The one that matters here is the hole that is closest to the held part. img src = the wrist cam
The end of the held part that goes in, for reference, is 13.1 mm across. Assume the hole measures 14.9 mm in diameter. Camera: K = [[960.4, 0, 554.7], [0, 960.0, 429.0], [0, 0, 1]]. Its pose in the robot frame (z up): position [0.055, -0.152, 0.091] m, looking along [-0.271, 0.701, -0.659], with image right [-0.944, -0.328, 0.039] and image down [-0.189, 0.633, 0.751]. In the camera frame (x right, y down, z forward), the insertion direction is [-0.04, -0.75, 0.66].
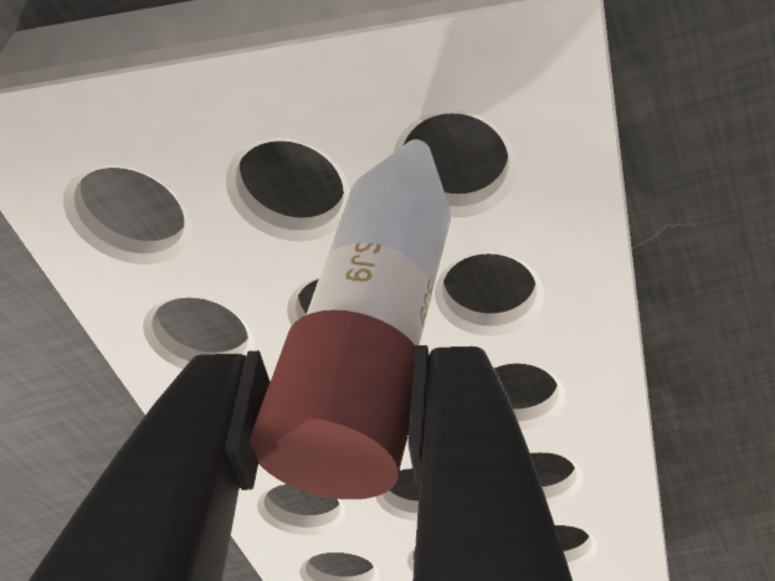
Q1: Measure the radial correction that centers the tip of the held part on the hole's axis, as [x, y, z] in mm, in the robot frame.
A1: [-5.6, 1.9, 0.0]
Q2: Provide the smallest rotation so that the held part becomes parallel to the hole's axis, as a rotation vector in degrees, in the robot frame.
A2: [9, -6, 0]
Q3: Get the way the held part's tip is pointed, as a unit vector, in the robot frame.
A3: [-0.11, -0.16, -0.98]
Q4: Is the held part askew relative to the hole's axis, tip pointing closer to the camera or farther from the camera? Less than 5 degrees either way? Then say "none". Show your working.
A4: If it were straight, the held part would be seen about 33° from end-on
It's seen about 41° from end-on
Its back end leans 41 - 33 = 8° farther from the camera, so its tip points closer to the camera
Answer: Closer
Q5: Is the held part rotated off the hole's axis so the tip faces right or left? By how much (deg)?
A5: 8 degrees right
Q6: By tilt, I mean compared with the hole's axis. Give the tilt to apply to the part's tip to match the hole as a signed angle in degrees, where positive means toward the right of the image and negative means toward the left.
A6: -8°
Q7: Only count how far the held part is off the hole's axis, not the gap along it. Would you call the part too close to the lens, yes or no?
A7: Yes
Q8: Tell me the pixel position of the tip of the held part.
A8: [418, 149]
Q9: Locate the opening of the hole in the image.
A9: [455, 166]
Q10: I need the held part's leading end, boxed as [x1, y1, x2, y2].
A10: [406, 139, 430, 159]
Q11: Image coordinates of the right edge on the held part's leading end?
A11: [430, 152]
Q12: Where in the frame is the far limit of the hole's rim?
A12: [451, 210]
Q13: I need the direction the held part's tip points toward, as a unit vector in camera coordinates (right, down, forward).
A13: [0.12, -0.82, 0.57]
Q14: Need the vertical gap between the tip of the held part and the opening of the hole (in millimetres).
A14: 1.4
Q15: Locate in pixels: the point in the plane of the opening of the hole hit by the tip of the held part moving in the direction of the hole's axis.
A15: [418, 143]
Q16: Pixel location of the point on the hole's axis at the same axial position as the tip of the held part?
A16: [454, 172]
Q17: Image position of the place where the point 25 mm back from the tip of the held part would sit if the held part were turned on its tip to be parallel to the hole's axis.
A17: [406, 268]
